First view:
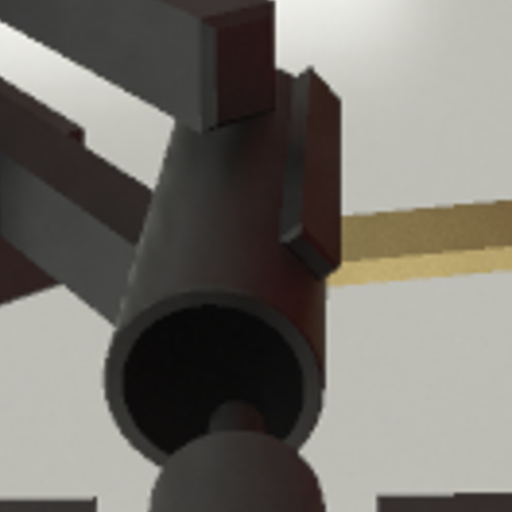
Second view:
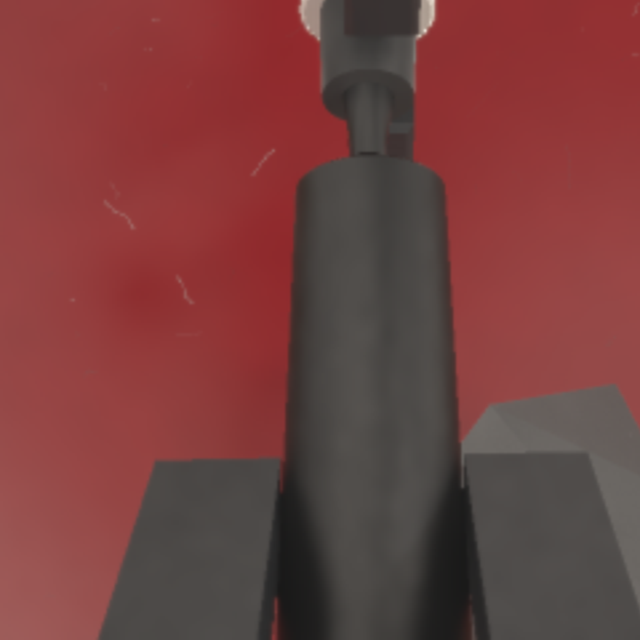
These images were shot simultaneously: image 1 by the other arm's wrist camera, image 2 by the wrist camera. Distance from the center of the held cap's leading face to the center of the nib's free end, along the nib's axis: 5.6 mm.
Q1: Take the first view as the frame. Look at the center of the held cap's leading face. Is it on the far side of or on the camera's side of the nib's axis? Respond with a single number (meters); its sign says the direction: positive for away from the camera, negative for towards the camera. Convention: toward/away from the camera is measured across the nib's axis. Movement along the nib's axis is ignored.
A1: 0.000
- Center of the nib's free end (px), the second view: [368, 160]
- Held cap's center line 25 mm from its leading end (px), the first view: [234, 244]
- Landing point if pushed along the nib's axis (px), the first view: [212, 428]
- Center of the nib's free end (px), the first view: [236, 424]
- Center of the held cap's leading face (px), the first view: [213, 387]
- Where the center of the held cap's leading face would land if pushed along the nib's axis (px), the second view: [370, 152]
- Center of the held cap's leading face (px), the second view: [370, 190]
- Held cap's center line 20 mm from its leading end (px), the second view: [371, 355]
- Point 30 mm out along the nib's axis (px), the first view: [234, 243]

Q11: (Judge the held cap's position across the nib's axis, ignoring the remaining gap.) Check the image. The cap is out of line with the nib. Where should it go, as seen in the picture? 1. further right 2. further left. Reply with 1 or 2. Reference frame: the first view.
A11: 1

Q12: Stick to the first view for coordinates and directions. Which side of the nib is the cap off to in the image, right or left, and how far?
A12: Left, 2 mm

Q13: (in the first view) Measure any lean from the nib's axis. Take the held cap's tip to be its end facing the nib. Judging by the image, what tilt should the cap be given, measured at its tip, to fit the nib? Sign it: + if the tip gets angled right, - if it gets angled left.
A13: 4°

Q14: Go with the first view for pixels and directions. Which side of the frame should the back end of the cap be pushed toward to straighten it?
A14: Left
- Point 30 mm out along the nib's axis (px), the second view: [369, 398]
